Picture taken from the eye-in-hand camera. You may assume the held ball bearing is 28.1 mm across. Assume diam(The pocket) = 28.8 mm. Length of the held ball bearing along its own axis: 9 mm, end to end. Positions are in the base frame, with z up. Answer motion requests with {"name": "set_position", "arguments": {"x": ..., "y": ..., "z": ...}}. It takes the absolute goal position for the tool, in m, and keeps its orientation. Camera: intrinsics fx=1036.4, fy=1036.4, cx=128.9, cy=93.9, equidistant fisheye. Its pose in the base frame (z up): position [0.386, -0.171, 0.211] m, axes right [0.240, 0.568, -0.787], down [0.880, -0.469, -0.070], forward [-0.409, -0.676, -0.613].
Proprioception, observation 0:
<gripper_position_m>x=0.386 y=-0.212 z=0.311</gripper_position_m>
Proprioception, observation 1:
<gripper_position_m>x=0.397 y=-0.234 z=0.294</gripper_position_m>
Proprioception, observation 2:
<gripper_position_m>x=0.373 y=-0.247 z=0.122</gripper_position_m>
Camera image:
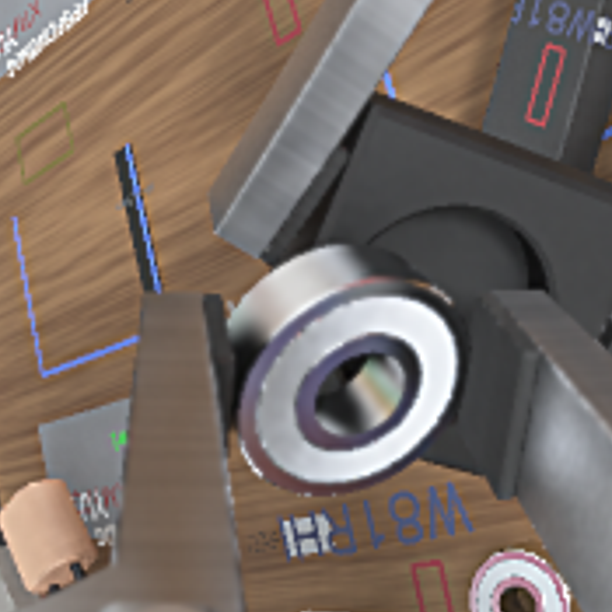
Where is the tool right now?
x=0.373 y=-0.247 z=0.122
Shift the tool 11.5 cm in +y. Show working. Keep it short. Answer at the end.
Now at x=0.373 y=-0.247 z=0.122
Move by x=0.000 y=0.115 z=0.000
x: 0.373 + 0.000 = 0.373
y: -0.247 + 0.115 = -0.132
z: 0.122 + 0.000 = 0.122
Answer: {"name": "set_position", "arguments": {"x": 0.373, "y": -0.132, "z": 0.122}}
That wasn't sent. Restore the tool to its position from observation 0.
{"name": "set_position", "arguments": {"x": 0.386, "y": -0.212, "z": 0.311}}
